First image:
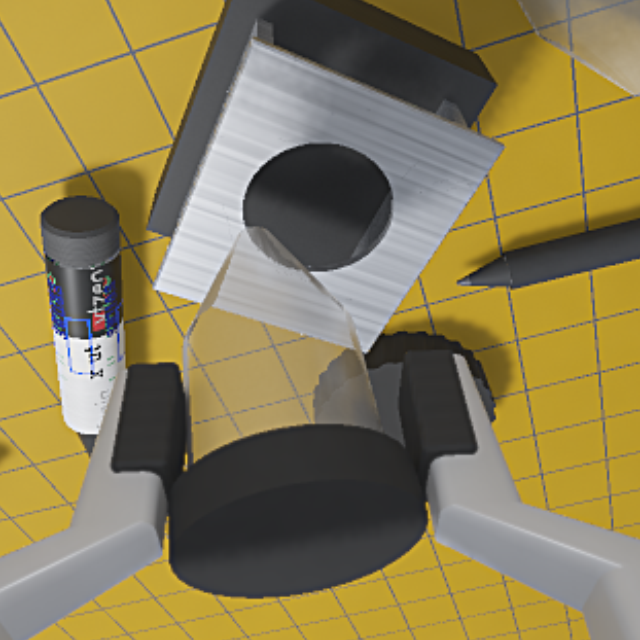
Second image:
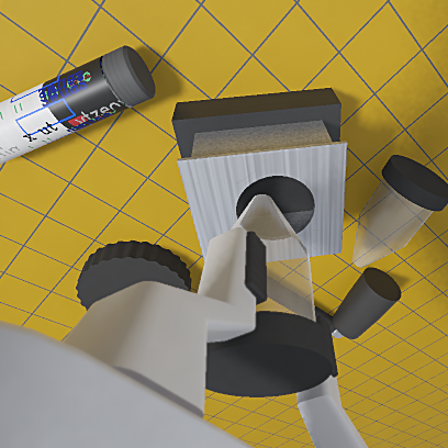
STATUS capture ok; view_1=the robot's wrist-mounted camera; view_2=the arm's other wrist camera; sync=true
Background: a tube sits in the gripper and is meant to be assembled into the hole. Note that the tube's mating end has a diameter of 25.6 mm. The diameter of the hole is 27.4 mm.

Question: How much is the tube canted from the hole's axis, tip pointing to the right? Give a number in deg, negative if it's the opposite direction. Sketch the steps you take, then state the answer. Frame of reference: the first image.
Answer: Tip at (254, 240)
50 mm back along its center line: (297, 520)
If it were straight, that would be at (248, 491)
The difference has a component of 46.4 px to the right
At about 8.57 px/mm, that's 46.4 / 8.57 = 5.4 mm
Its rear end leans asin(5.4 / 50) = 6° that way, so its tip points to the left
So: -6
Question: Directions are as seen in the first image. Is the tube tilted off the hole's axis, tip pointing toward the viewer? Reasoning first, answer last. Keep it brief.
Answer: Tip at (254, 240)
50 mm back along its center line: (297, 520)
If it were straight, that would be at (248, 491)
The difference has a component of 37.7 px away from the viewer
At about 5.1 px/mm, that's 37.7 / 5.1 = 7.4 mm
Its rear end leans asin(7.4 / 50) = 9° that way, so its tip points toward the viewer
So: yes
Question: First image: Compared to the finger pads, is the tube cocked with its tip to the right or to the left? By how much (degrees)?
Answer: left, 6 degrees
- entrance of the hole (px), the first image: (318, 211)
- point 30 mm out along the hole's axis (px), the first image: (330, 320)
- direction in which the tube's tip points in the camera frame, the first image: [-0.17, -0.71, 0.68]
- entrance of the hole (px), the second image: (275, 210)
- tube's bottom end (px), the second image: (262, 201)
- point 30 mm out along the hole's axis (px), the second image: (286, 271)
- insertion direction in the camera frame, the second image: [-0.12, -0.64, 0.76]
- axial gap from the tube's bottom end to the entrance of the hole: 9.4 mm
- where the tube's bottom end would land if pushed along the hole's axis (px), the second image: (260, 185)
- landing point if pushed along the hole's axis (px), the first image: (254, 211)
